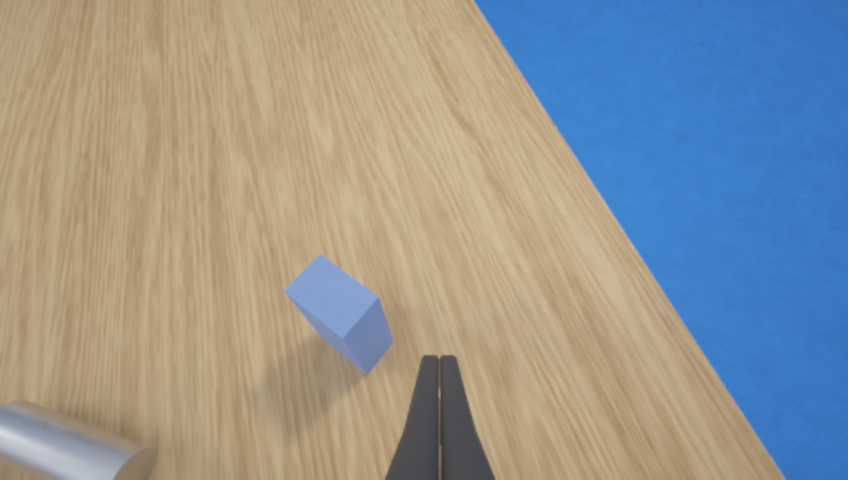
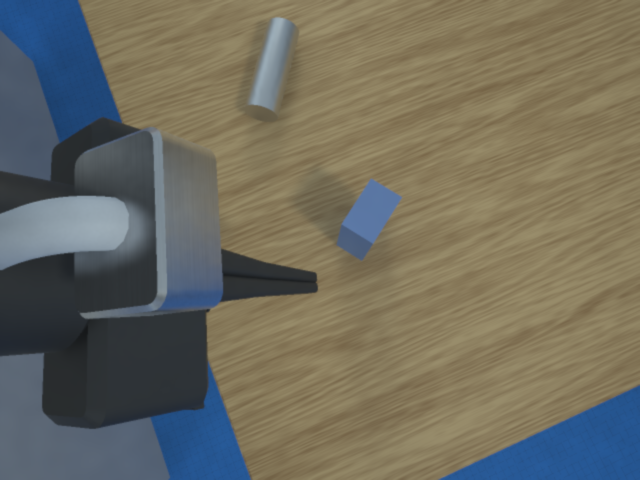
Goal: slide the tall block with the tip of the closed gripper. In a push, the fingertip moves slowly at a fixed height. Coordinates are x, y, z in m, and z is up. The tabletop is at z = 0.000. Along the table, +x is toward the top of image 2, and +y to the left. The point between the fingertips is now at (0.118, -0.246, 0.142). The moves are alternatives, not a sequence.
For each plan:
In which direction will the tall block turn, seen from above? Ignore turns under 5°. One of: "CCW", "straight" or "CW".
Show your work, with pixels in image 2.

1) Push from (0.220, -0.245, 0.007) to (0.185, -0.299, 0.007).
Center of mass: (366, 223)
Path: (313, 194) to (368, 229)
Looking along the push, its line passes 0.006 m left of the center of mass.
Pushing on the left turns it clockwise.
Answer: CW

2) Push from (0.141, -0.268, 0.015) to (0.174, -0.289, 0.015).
Center of mass: (366, 223)
Path: (337, 274) to (359, 238)
Looking along the push, its line passes 0.001 m right of the center of mass.
That leaves almost no lever to turn it.
Answer: straight
